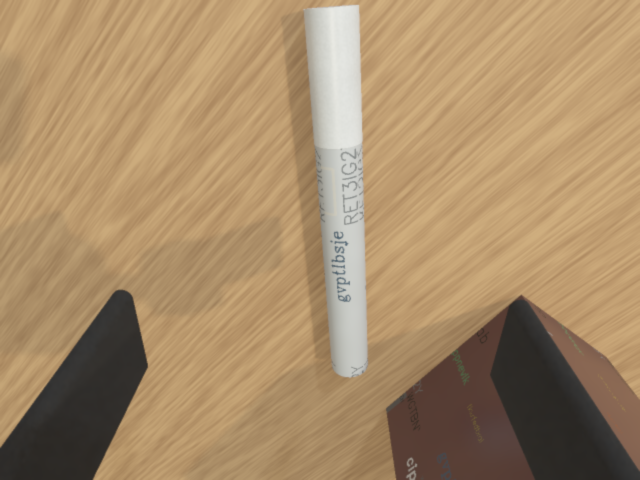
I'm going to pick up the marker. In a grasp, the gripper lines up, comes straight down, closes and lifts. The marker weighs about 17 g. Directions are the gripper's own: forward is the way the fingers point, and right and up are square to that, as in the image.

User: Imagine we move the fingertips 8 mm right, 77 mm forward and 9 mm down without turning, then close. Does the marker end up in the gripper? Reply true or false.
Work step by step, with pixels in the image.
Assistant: Open fingertips: [244, 216] and [446, 220]
Their height above the table: 5 mm
Way in: clear.
The fingers overlap it by 11 mm from their tips.
Width at the pads: 17 mm
Once gripped, the pads press on it head-on.
Weight: about 17 g
Center of mass: [342, 221], 0 mm horizontally from the middle of where it's gripped
The pads can hold that.
Answer: true

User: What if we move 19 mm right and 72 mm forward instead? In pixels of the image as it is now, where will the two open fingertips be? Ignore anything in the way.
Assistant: [270, 198] and [482, 203]

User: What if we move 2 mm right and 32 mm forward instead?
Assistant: [193, 255] and [468, 262]
